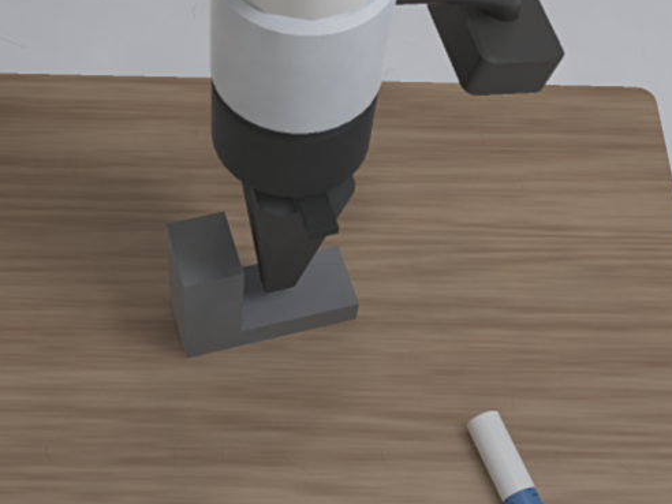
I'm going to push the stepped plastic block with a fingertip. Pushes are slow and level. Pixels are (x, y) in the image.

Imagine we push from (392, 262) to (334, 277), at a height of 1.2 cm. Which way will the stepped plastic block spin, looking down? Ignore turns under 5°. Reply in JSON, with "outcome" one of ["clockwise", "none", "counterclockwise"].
{"outcome": "none"}
